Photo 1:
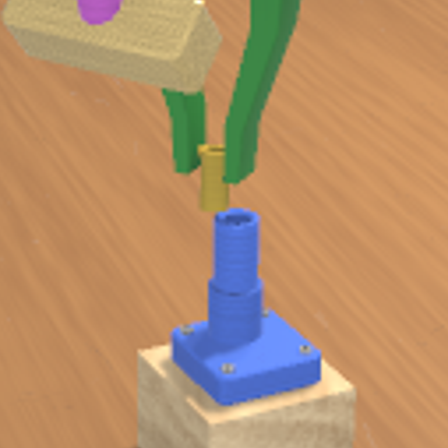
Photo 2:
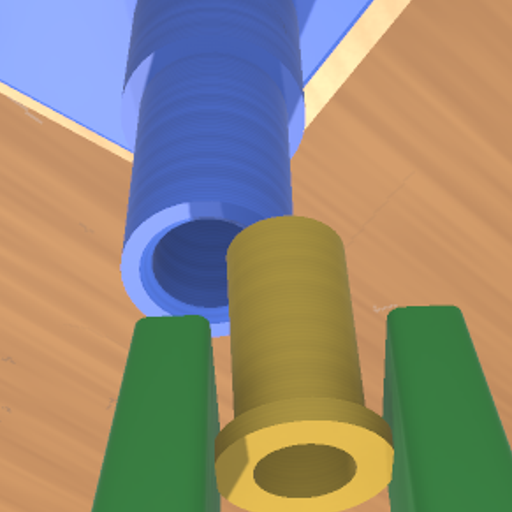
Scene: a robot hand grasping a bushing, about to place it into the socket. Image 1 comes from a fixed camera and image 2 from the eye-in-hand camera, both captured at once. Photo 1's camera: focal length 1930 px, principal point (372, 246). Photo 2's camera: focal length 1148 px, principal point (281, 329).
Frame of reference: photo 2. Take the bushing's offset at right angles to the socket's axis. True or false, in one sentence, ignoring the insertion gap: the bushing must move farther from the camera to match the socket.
True, it must move farther from the camera.

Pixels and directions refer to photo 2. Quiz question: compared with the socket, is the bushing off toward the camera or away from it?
Toward it

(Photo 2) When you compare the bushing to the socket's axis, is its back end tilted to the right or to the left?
right

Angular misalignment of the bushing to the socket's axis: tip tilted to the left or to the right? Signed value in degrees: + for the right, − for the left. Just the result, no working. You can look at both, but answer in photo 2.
-2

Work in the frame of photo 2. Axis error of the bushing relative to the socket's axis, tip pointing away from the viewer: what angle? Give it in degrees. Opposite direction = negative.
-9

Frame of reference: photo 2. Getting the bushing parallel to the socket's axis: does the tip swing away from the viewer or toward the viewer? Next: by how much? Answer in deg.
away, 9°
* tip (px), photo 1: (213, 208)
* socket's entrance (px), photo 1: (236, 217)
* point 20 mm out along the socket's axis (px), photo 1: (237, 166)
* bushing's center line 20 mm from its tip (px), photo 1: (216, 154)
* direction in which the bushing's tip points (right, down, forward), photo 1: [-0.08, 0.96, 0.26]
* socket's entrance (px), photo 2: (208, 272)
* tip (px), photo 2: (285, 257)
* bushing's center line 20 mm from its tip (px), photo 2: (303, 450)
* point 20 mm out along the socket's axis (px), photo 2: (204, 431)
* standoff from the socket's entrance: 4 mm
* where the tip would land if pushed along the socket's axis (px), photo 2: (284, 231)
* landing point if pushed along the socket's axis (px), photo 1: (213, 218)
